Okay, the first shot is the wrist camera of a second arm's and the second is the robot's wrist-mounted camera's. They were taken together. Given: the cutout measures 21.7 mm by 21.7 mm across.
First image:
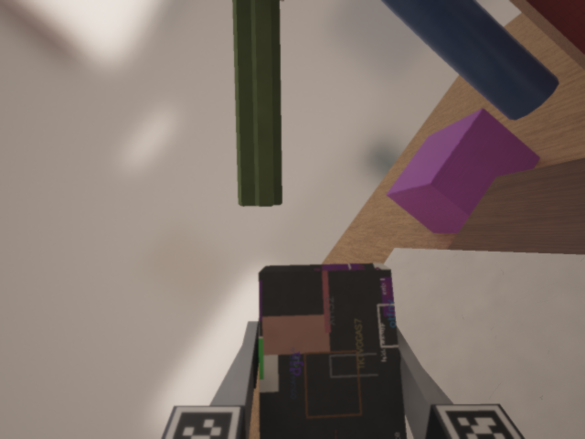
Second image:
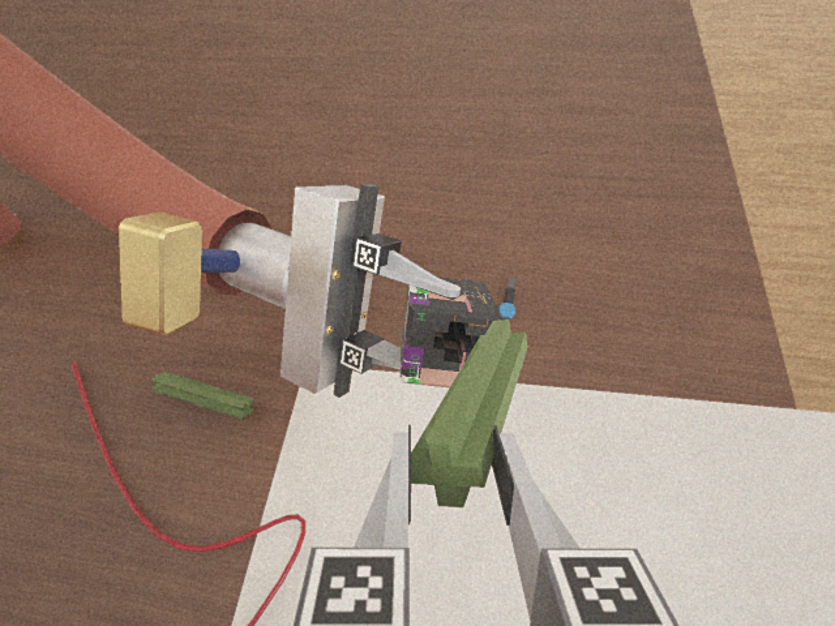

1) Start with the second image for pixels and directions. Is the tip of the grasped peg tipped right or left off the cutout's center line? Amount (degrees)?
right, 17°

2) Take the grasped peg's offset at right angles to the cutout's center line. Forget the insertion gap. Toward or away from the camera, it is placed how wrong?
Too much toward the camera

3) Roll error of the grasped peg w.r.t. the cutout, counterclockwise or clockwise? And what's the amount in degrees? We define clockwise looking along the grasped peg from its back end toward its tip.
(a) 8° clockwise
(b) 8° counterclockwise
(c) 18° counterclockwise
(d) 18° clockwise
c

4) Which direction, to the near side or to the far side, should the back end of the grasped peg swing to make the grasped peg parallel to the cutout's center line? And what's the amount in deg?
far side, 9°

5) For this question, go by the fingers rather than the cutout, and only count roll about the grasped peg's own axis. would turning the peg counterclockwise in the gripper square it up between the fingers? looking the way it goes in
no

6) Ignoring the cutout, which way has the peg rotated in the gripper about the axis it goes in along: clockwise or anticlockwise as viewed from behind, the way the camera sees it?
anticlockwise
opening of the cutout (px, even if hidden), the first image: (301, 270)
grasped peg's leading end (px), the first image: (260, 205)
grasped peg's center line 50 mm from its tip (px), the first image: (258, 91)
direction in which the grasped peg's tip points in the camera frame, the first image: [0.01, 0.99, 0.11]
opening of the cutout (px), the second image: (455, 342)
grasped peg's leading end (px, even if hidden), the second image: (504, 340)
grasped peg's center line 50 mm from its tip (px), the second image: (481, 392)
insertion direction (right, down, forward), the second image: [-0.02, -0.35, 0.94]
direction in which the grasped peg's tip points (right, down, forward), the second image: [0.32, -0.29, 0.90]
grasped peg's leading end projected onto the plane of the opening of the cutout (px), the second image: (492, 315)
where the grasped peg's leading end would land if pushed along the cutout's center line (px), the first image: (260, 273)
